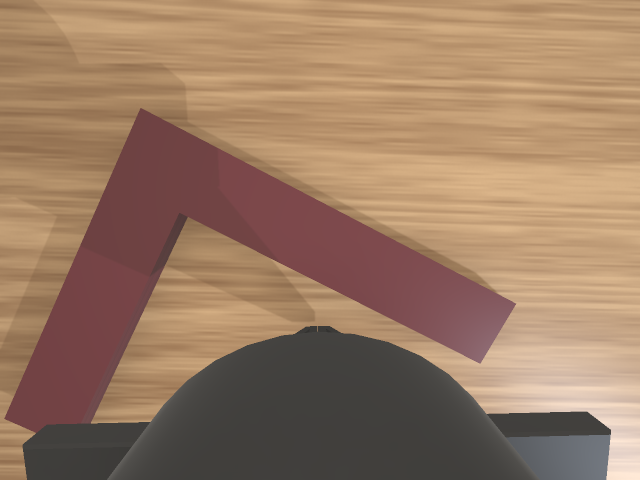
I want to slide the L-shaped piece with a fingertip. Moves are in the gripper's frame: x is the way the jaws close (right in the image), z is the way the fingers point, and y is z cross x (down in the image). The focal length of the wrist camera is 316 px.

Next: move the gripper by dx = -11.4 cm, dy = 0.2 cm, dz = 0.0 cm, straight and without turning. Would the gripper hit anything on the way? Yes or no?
Yes
